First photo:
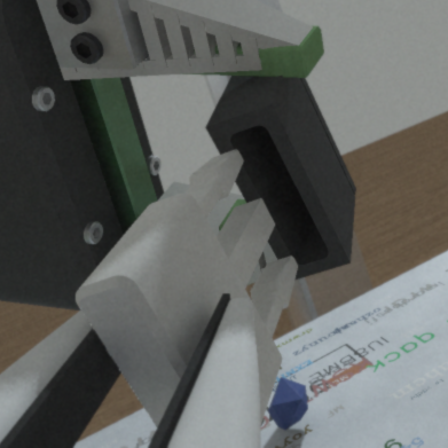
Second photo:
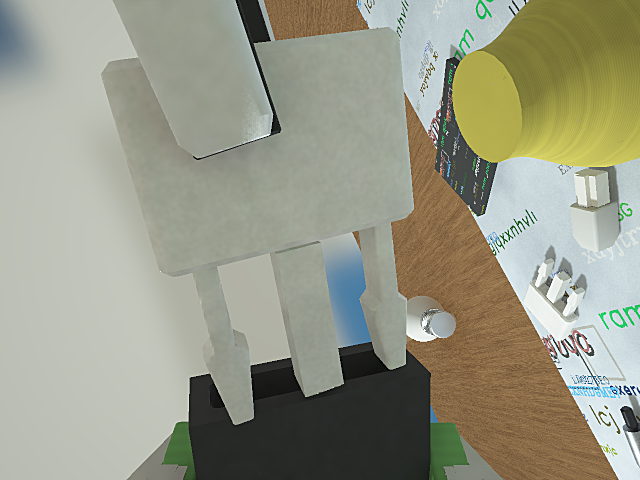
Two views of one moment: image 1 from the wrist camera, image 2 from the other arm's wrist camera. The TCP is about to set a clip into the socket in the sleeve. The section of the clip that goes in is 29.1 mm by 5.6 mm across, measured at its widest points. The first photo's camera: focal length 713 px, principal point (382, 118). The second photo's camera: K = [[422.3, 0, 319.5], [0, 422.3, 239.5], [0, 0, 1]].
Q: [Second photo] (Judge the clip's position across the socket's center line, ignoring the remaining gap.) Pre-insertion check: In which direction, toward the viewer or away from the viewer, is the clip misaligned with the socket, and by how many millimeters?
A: Toward the viewer, 5.0 mm
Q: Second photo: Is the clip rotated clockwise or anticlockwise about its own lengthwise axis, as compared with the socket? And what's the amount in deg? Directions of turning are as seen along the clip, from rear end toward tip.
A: 2° anticlockwise
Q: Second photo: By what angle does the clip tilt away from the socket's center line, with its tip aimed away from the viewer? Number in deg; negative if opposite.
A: 4
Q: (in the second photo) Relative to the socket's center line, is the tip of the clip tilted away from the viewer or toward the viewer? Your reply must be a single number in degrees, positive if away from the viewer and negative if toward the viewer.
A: 4
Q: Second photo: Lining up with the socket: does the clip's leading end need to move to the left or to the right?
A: Left
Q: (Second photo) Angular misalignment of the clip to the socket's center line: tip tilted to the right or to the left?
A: Right
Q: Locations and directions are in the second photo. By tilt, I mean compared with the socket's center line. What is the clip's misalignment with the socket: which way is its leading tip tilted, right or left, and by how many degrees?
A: Right, 6 degrees
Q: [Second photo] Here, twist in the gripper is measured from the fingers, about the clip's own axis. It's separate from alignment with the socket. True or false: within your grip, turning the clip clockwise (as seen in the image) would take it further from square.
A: False
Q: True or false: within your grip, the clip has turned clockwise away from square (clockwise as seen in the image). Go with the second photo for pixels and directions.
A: False
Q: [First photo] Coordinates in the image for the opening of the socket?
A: (281, 198)
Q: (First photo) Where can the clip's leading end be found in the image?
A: (255, 214)
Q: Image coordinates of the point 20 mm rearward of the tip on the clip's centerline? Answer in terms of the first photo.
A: (223, 276)
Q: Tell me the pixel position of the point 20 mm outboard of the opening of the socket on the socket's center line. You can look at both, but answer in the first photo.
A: (264, 266)
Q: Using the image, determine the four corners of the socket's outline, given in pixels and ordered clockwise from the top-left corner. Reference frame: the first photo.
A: (227, 135), (264, 123), (331, 256), (297, 266)
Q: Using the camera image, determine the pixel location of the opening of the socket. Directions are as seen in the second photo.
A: (307, 375)
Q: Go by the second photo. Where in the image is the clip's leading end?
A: (319, 382)
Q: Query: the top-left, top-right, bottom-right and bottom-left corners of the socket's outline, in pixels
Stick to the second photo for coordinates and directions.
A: (208, 383), (386, 347), (405, 367), (209, 410)
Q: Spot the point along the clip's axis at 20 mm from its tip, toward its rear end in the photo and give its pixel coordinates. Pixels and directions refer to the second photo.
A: (295, 256)
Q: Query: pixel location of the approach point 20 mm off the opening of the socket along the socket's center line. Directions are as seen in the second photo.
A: (298, 254)
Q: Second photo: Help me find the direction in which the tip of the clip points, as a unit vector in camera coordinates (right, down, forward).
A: [0.15, 0.94, 0.31]
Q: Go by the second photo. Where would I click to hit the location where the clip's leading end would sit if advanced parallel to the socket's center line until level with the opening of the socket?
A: (319, 392)
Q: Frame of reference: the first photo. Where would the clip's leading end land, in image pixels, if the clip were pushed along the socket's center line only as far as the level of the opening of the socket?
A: (257, 209)
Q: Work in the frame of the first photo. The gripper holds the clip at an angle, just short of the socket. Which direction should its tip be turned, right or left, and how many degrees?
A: Left, 6 degrees
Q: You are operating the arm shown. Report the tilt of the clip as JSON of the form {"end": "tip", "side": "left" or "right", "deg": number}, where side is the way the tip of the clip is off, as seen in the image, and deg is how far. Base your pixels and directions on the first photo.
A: {"end": "tip", "side": "right", "deg": 6}
